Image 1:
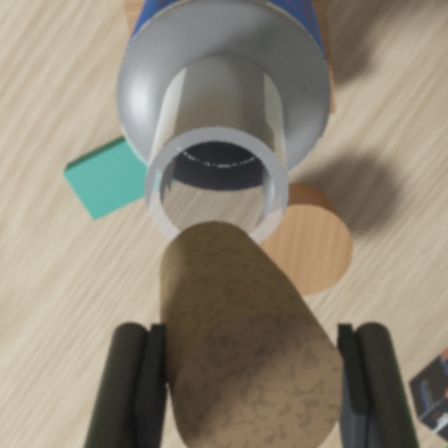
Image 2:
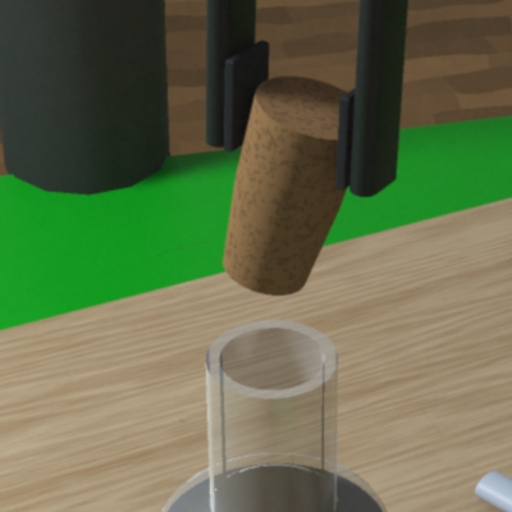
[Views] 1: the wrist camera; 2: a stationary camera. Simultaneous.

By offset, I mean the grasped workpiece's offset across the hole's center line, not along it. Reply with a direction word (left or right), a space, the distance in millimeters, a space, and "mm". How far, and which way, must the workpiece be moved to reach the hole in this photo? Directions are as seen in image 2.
right 1.4 mm

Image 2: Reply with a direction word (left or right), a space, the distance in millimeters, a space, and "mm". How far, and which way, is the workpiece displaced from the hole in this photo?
left 1.4 mm

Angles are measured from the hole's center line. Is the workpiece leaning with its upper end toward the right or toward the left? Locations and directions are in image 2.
Its upper end is leaning toward the right.

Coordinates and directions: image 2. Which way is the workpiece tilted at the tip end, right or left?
Left

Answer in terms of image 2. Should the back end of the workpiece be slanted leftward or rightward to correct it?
It should be slanted leftward.

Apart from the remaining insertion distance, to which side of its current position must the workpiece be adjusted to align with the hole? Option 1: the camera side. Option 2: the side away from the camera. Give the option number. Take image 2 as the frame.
2
